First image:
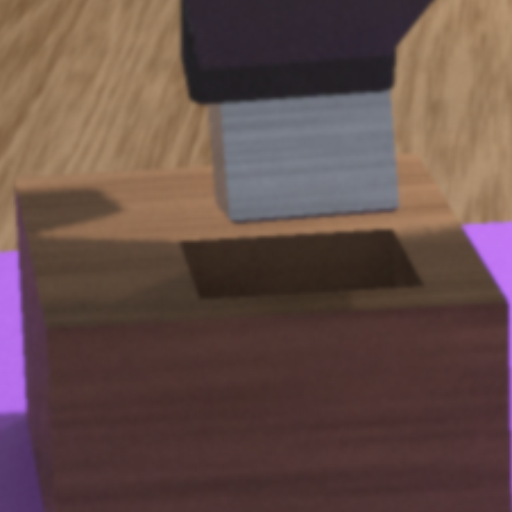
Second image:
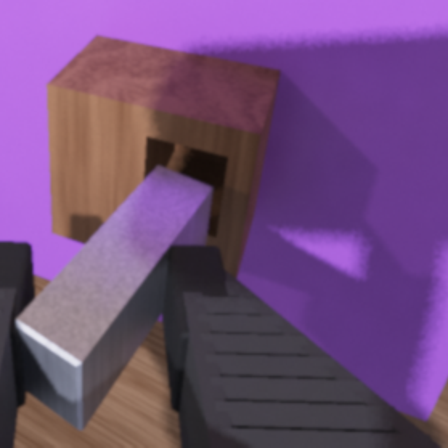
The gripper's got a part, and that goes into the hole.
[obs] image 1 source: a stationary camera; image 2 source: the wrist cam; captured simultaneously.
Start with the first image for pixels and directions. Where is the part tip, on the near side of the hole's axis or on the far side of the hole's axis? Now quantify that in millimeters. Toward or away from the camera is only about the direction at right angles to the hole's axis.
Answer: near side, 2 mm
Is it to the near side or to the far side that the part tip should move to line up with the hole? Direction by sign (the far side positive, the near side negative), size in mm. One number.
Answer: 2
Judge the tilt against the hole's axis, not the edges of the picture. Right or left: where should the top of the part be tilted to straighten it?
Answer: right
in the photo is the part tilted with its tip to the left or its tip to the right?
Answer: right
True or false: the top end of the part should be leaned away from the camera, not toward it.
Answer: False
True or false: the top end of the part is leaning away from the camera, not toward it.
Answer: True
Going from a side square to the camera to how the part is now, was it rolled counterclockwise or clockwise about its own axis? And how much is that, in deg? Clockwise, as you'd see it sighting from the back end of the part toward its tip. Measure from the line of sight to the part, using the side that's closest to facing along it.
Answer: counterclockwise, 7.6°
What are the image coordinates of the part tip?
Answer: (306, 210)
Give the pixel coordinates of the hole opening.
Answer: (298, 263)
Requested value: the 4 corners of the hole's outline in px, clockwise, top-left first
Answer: (178, 240), (392, 228), (424, 286), (199, 299)
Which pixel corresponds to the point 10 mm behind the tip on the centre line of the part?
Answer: (298, 114)
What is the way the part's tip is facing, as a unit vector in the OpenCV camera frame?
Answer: [0.08, 1.00, 0.03]
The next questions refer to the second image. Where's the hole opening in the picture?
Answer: (181, 187)
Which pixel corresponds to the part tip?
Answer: (183, 206)
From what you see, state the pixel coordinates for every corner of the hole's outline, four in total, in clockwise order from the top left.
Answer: (146, 136), (228, 157), (216, 237), (141, 214)
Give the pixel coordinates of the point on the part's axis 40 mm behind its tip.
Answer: (70, 349)
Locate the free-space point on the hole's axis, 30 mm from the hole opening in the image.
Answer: (135, 288)
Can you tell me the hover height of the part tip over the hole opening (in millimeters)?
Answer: 6 mm
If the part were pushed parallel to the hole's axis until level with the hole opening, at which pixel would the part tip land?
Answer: (190, 187)
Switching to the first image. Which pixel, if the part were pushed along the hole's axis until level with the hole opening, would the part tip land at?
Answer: (307, 269)
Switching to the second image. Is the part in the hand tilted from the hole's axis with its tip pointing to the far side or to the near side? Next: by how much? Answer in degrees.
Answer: near side, 3.6°
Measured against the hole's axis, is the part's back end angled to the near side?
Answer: no
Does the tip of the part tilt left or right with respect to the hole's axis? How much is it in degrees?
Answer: right, 10.3°
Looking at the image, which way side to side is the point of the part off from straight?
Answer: Right
